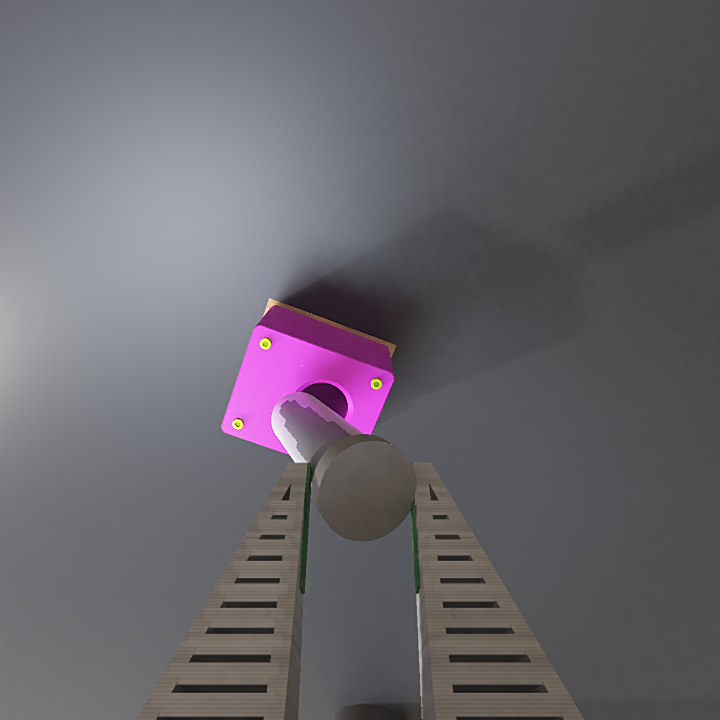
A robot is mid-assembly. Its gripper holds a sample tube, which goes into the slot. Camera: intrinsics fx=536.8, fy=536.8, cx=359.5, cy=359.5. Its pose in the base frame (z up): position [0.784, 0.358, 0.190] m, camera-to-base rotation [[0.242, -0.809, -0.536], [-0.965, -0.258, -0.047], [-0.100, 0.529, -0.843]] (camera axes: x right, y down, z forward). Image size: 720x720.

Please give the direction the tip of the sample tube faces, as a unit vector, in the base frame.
[-0.49, 0.29, -0.82]
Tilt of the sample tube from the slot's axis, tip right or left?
Left
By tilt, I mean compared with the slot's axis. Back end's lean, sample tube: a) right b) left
a
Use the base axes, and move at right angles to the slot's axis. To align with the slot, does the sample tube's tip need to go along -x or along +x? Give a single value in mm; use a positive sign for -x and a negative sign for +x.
-0.7
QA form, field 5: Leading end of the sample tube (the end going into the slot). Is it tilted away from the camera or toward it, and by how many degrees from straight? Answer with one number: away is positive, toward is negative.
14°
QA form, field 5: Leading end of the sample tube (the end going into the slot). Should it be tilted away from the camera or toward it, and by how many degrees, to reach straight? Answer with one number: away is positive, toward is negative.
-14°
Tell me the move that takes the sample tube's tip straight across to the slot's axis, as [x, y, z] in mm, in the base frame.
[0.7, -7.4, -0.4]
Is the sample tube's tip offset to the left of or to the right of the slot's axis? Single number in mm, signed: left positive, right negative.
7.4
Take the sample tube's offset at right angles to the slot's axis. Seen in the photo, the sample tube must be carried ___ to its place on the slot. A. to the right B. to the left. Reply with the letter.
A
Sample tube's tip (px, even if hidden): (297, 417)
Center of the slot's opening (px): (321, 409)
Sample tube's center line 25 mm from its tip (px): (315, 436)
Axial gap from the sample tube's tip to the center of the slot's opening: 10.7 mm
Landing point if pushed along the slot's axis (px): (300, 406)
